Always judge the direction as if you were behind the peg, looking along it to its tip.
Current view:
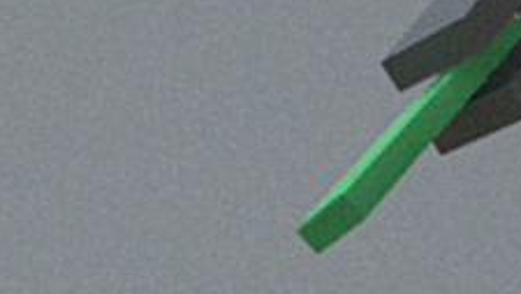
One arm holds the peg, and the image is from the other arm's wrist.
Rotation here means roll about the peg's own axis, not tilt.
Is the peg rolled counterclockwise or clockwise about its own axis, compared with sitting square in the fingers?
clockwise
